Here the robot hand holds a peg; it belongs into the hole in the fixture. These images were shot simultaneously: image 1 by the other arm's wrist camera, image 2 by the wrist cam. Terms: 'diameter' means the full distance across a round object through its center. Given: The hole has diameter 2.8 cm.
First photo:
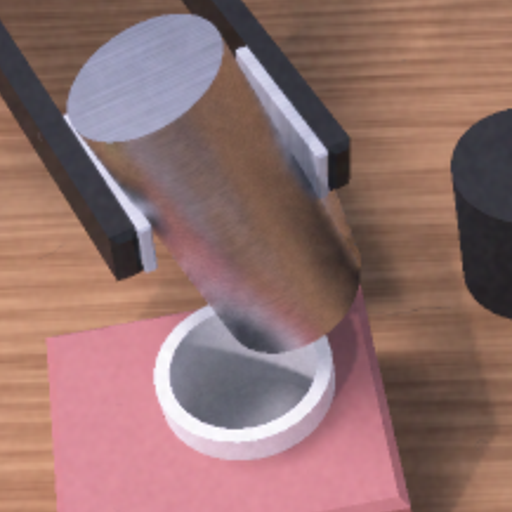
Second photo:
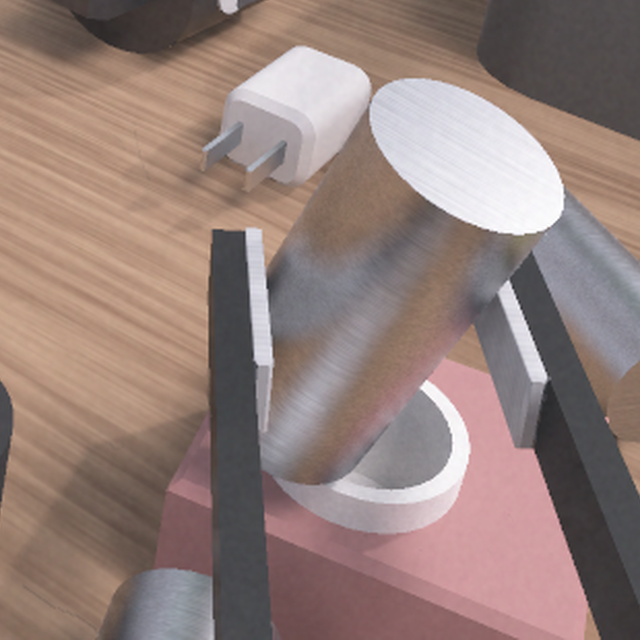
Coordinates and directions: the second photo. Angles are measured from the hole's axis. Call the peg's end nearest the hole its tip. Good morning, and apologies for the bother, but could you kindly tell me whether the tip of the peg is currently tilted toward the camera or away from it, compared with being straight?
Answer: Away
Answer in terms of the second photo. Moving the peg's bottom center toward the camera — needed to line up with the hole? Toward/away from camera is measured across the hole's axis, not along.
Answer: No
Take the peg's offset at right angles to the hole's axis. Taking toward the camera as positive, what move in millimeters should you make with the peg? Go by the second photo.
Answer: -8.6 mm
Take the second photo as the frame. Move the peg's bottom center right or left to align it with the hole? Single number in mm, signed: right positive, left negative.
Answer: 12.5
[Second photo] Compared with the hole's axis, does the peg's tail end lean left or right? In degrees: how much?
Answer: 16° right
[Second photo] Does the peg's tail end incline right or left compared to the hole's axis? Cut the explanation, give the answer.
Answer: Right
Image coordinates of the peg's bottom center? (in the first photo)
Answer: (292, 293)
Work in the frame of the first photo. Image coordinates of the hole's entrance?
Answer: (243, 366)
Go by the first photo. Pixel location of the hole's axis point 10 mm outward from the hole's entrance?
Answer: (234, 334)
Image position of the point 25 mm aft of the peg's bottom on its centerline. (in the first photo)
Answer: (234, 208)
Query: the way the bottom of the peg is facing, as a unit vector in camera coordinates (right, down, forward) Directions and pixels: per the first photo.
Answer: [0.34, 0.55, 0.76]
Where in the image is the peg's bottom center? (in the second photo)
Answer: (286, 404)
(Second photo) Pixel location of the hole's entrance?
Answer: (365, 421)
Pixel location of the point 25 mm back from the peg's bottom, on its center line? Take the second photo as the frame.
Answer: (356, 306)
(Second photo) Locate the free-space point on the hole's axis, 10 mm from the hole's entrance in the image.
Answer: (377, 375)
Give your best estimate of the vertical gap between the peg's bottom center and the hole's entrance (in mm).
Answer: 6.5
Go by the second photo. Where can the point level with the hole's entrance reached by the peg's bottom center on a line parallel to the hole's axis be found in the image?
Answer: (280, 434)
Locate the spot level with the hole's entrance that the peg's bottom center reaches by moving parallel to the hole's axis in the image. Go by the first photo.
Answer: (296, 314)
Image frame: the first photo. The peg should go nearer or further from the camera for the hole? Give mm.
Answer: Nearer, 9.4 mm.
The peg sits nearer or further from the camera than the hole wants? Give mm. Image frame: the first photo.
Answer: Further, 9.4 mm.
